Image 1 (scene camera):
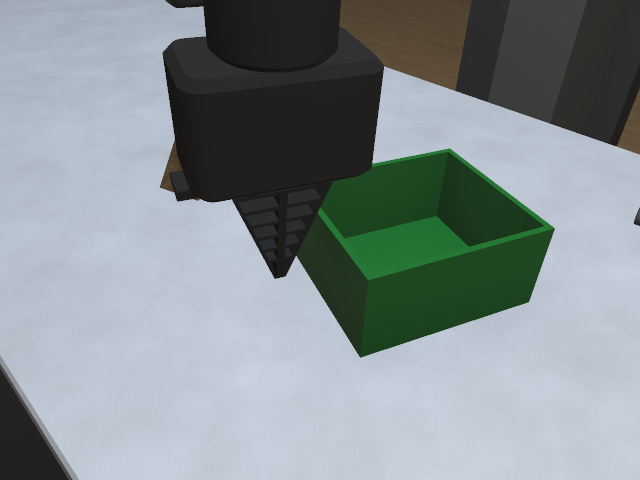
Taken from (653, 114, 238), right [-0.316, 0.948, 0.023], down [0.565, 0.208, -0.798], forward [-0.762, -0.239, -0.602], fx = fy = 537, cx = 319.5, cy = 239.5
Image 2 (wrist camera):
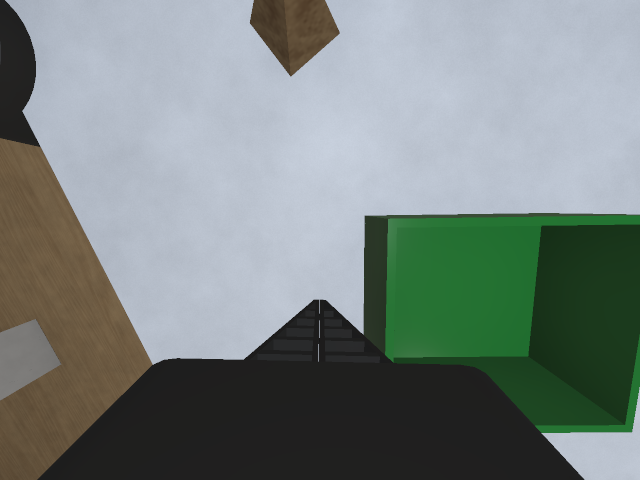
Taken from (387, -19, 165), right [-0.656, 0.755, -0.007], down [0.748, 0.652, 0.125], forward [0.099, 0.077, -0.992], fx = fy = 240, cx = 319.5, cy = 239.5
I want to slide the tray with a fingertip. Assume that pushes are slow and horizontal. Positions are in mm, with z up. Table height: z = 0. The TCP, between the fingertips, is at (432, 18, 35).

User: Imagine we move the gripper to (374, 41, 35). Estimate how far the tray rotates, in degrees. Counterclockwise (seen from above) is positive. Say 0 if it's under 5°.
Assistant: -14

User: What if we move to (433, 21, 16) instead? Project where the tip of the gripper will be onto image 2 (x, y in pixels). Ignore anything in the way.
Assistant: (321, 304)
